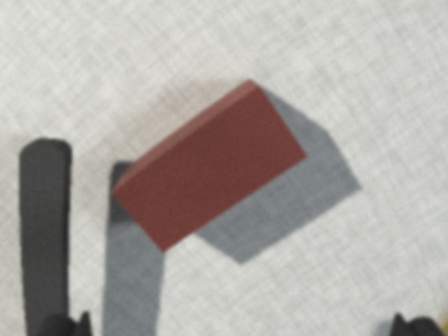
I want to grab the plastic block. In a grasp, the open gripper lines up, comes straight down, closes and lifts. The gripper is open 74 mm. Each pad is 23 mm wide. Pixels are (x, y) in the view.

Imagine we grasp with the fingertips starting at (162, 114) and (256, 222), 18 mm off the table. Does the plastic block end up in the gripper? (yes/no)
yes
